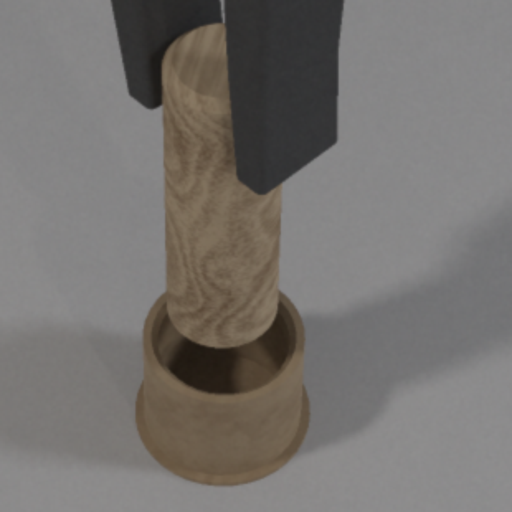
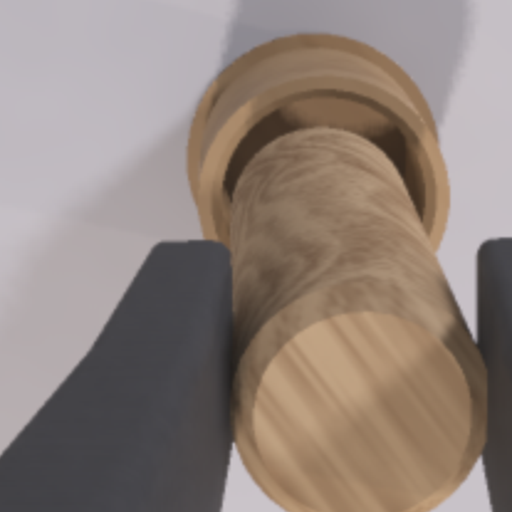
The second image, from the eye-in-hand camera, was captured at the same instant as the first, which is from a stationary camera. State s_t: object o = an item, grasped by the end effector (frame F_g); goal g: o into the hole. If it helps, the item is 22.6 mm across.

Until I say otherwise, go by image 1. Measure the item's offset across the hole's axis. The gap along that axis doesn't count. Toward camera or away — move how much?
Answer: 1.1 mm toward the camera.
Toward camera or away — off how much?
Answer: 1.1 mm away from the camera.
